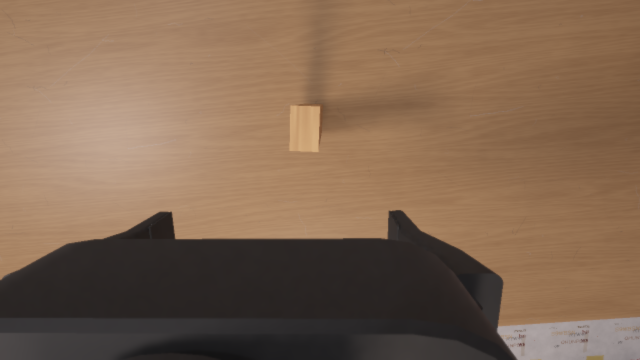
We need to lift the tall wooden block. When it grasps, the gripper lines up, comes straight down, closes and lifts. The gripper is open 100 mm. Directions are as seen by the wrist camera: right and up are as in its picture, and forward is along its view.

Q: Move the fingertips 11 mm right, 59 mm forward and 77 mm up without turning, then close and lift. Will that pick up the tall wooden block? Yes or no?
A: Yes

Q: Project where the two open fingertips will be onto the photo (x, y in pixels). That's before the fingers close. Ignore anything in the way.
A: [230, 102] and [385, 99]
